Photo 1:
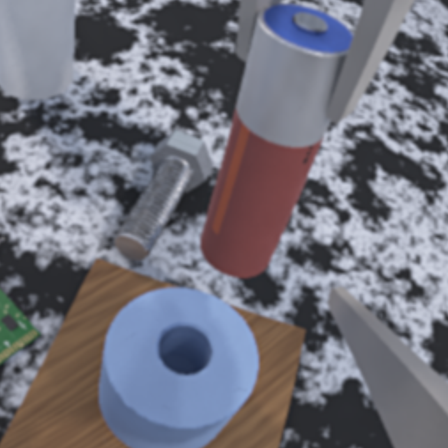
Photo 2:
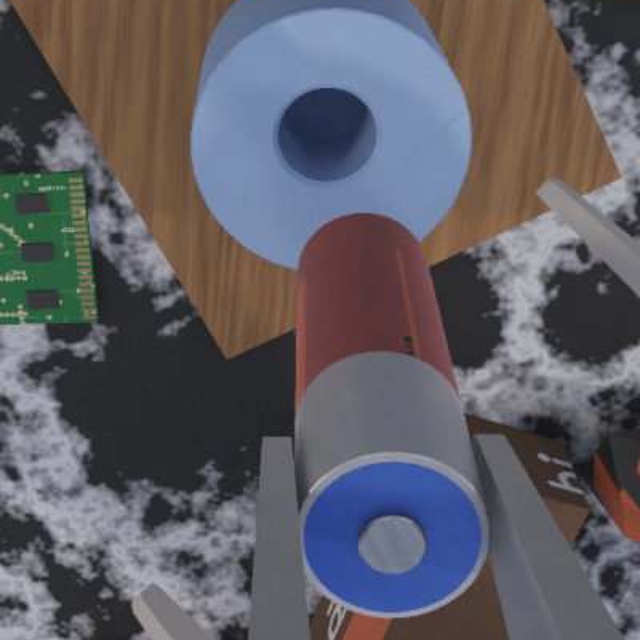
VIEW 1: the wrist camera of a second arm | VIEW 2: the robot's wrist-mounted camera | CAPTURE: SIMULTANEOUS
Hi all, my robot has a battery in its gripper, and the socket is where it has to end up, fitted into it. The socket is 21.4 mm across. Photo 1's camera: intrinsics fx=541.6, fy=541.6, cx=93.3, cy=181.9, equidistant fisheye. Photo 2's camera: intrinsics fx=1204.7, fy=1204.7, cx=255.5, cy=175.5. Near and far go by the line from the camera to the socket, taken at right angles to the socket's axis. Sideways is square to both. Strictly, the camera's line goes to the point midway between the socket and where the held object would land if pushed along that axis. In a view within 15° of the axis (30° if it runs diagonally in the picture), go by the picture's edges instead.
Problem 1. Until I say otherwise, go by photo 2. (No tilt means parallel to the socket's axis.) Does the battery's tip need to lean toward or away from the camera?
It needs to lean toward the camera.

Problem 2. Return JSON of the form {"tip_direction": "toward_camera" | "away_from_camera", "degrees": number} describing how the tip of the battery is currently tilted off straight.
{"tip_direction": "away_from_camera", "degrees": 2}

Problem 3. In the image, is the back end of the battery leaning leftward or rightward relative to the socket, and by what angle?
Leftward, 2°

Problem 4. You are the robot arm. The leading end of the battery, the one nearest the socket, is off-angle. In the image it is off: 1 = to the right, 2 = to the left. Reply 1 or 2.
1

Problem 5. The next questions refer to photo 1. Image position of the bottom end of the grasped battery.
(235, 248)

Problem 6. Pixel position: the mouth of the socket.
(185, 348)

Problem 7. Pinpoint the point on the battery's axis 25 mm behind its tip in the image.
(258, 185)

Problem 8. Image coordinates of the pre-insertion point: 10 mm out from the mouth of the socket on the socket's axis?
(190, 337)

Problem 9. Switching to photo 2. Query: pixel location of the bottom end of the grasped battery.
(362, 272)

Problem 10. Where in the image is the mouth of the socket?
(327, 137)

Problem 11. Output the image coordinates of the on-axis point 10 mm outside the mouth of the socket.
(329, 152)

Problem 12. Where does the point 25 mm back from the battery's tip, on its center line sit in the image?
(370, 344)

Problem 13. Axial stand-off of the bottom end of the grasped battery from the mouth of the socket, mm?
69 mm

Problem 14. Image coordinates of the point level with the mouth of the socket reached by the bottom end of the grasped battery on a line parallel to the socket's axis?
(337, 134)

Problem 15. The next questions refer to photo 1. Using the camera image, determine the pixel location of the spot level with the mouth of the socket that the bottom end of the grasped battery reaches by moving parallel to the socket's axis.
(190, 351)

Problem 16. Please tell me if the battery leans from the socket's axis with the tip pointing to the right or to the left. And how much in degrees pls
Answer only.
right, 1°

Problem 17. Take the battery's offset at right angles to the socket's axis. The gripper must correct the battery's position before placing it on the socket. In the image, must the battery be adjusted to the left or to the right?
To the left
